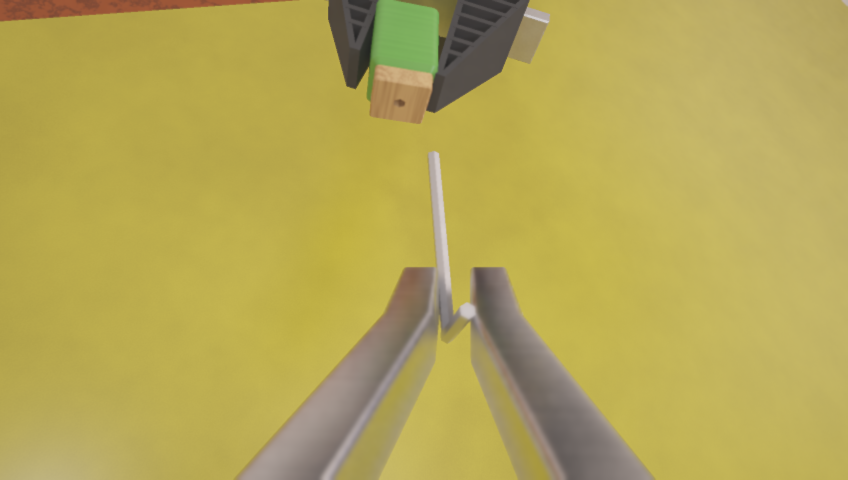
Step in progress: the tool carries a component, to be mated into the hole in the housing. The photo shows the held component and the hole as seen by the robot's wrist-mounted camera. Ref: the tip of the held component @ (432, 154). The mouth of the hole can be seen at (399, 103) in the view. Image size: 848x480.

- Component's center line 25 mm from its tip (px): (439, 229)
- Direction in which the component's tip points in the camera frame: [-0.06, -0.90, 0.44]
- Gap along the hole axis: 16.7 mm
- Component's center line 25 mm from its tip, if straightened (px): (430, 230)
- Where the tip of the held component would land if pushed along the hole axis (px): (434, 109)

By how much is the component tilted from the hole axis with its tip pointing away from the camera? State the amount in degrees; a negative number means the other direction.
+1

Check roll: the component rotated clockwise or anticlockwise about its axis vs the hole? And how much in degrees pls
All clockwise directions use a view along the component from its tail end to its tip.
Unclear from this view: probably between 3° clockwise and 27° anticlockwise. I'd look again from closer, or from another side.

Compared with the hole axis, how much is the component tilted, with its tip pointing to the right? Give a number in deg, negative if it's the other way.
-5

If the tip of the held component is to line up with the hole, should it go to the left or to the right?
Left

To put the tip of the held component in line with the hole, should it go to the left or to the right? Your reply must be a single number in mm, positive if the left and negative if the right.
+10.7

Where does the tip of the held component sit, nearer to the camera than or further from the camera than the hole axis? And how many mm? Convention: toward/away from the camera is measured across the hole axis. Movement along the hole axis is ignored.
1.8 mm further

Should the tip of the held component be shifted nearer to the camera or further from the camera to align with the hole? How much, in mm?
1.8 mm nearer
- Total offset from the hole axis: 10.9 mm
